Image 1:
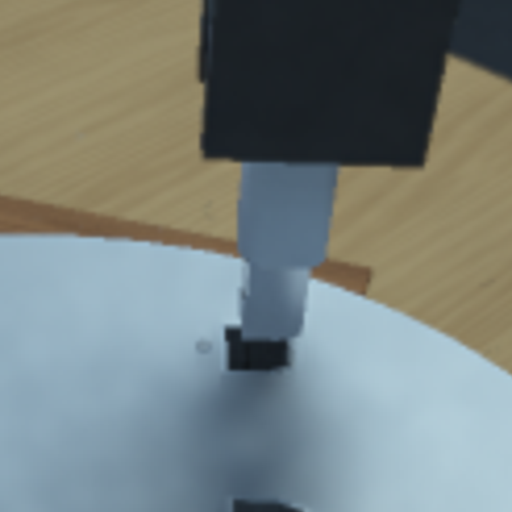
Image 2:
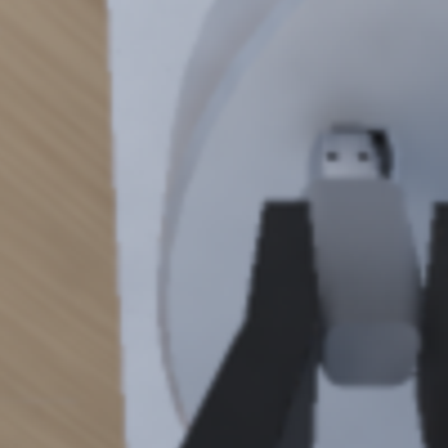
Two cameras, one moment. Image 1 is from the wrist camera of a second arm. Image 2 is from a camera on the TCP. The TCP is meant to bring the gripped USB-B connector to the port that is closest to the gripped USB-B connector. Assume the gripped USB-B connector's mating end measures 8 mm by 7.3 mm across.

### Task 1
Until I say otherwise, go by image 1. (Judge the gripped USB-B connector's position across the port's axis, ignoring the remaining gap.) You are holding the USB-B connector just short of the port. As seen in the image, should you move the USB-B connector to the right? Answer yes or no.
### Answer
No

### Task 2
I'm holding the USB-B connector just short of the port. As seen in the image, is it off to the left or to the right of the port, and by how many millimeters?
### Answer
To the right, 1.2 mm

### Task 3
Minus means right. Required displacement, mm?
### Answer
1.2 mm

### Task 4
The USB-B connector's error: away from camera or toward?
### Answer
Away from the camera.

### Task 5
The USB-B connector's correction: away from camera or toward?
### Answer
Toward the camera.

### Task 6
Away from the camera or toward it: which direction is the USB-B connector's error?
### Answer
Away from the camera.
